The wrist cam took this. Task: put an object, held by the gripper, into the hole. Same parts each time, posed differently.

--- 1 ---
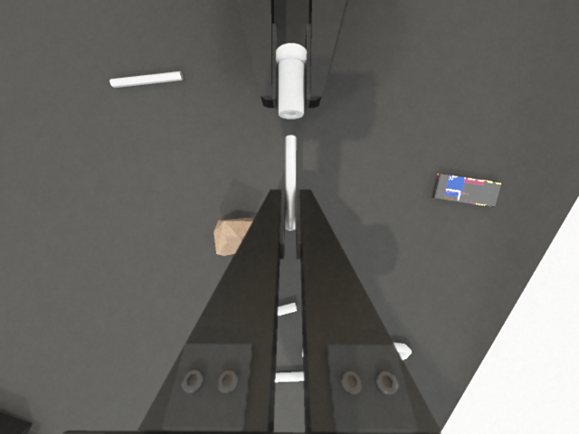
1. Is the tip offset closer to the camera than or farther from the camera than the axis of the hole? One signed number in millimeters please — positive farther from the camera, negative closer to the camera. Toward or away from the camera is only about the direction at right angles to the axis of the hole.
0.0
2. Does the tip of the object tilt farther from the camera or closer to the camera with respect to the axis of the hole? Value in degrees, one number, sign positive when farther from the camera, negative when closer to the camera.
0
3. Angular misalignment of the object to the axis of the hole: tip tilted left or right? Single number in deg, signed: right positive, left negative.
0
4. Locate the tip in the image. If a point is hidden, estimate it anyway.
(290, 136)
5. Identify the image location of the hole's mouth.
(290, 114)
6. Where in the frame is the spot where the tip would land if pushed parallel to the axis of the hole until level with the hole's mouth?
(290, 114)
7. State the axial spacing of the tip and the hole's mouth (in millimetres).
10.5 mm

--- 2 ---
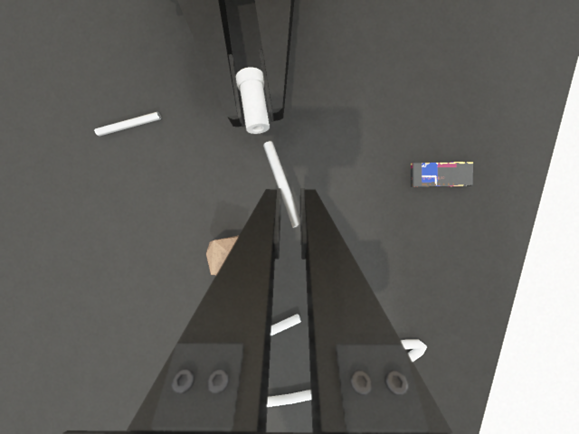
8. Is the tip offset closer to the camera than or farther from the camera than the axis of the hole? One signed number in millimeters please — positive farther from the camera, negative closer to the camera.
-2.3
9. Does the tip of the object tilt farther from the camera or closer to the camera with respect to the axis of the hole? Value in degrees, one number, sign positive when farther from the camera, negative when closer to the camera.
8
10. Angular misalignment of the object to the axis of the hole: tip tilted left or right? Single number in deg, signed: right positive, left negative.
-10
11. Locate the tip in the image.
(267, 143)
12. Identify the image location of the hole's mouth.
(258, 128)
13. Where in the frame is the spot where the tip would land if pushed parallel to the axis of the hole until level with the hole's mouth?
(265, 125)
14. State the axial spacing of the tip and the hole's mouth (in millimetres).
9.7 mm

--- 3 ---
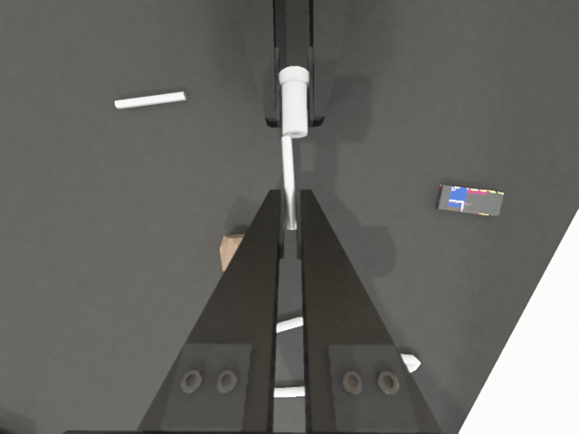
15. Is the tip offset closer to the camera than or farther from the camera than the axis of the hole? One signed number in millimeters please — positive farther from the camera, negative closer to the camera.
0.2
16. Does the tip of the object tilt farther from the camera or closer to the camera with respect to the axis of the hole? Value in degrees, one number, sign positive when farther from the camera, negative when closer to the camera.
2
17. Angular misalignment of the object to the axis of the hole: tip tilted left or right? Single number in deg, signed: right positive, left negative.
-2
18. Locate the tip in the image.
(286, 137)
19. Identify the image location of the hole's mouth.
(295, 134)
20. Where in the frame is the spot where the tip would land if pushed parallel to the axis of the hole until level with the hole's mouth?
(286, 134)
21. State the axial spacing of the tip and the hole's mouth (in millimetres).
1.2 mm

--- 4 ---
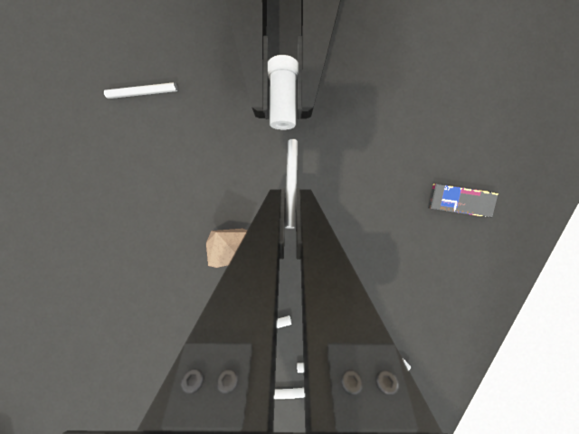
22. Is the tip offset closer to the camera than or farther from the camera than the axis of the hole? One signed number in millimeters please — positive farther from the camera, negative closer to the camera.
9.1
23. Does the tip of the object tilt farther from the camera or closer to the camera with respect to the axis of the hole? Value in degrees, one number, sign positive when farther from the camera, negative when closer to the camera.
13
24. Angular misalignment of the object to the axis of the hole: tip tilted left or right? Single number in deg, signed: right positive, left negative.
2
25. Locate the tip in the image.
(292, 141)
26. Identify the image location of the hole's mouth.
(282, 125)
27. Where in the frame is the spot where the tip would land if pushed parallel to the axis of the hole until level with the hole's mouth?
(292, 131)
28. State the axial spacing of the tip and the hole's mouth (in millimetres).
5.0 mm

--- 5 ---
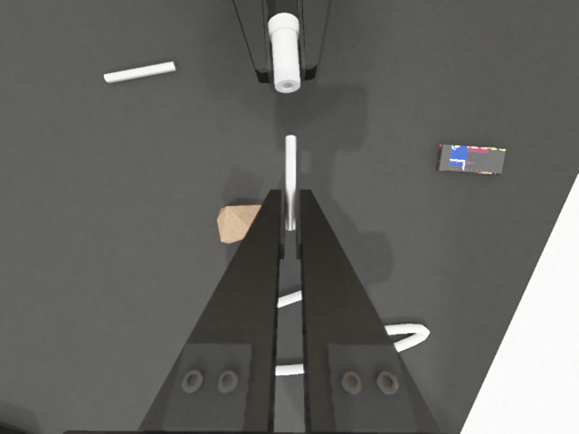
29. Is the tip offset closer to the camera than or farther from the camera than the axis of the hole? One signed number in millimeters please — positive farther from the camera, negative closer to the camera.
1.4
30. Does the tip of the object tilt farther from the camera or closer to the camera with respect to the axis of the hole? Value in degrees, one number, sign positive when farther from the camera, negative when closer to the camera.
-2
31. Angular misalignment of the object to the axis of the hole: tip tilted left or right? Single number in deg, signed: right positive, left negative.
4
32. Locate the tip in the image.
(290, 136)
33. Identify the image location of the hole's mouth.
(287, 86)
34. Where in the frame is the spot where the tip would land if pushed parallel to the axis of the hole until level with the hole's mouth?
(287, 88)
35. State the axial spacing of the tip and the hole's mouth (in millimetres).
23.5 mm

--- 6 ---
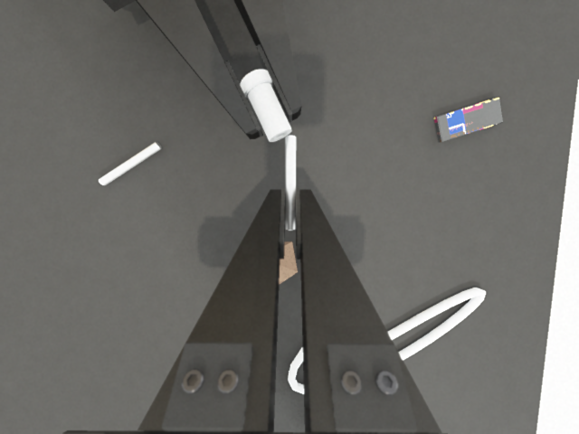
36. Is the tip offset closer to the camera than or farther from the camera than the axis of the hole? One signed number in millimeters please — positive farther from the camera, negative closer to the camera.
2.3
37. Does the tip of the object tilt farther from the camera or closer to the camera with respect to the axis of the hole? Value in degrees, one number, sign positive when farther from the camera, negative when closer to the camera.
4
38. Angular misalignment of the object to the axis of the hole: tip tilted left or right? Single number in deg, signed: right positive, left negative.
26
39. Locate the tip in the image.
(290, 136)
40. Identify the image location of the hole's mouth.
(280, 135)
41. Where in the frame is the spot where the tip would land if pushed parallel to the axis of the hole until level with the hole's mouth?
(289, 132)
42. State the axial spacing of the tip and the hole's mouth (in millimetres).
2.0 mm

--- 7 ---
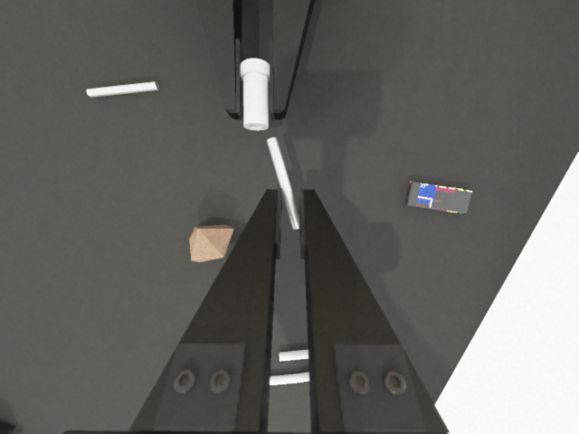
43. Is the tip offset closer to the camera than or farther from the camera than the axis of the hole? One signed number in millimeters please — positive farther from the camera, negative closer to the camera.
-3.3
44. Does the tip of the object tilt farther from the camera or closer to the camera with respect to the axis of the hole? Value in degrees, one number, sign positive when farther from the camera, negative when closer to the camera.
2
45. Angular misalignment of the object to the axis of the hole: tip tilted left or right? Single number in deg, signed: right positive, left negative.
-17
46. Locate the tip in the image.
(271, 139)
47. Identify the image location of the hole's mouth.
(256, 126)
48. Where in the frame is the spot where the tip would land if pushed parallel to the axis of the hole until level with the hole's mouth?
(271, 125)
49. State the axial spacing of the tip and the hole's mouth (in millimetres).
6.7 mm

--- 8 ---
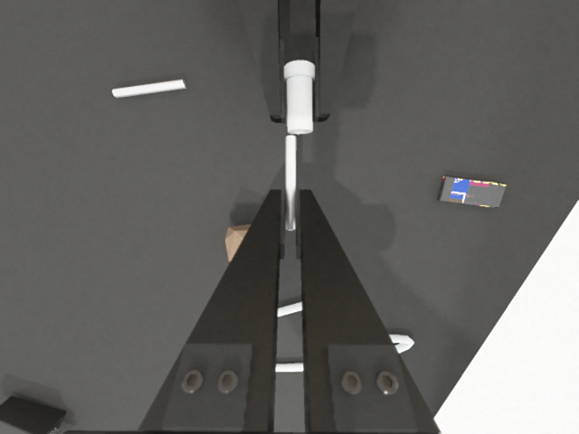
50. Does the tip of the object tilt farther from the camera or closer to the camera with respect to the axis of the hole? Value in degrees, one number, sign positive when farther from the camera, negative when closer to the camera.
5
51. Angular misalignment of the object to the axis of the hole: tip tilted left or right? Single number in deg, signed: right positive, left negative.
1
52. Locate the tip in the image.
(290, 136)
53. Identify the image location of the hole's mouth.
(299, 131)
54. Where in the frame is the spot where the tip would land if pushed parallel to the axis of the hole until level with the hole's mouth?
(290, 131)
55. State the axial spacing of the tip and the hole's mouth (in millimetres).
2.3 mm
